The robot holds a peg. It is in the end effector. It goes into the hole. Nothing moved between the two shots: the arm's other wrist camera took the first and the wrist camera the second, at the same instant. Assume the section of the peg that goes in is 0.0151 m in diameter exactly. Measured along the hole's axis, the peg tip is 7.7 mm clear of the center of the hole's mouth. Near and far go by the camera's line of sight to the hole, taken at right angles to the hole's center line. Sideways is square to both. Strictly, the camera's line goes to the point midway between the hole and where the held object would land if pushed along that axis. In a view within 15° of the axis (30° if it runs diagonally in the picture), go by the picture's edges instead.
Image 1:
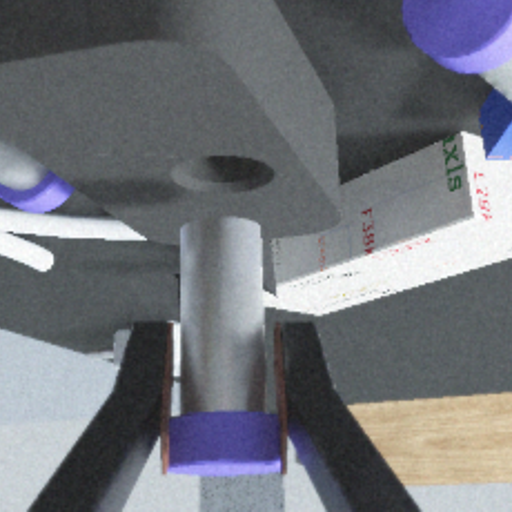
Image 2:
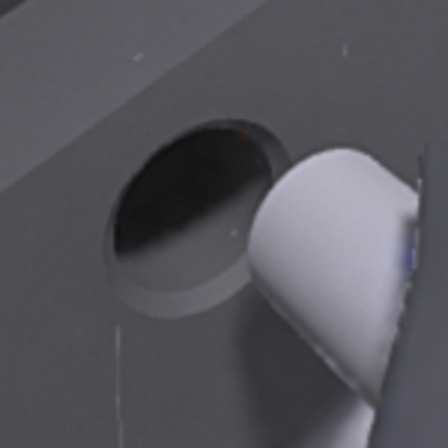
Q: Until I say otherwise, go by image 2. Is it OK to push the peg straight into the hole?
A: No. Move the peg 6.6 mm toward the bottom of the picture and 4.5 mm nearer to the camera. Then slide it straight in.
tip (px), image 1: [220, 229]
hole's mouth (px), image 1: [222, 175]
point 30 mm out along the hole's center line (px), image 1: [222, 345]
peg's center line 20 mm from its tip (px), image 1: [222, 341]
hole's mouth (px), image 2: [203, 218]
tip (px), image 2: [321, 228]
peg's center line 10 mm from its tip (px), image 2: [382, 283]
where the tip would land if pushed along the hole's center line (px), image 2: [279, 189]
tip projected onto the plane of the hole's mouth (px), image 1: [220, 189]
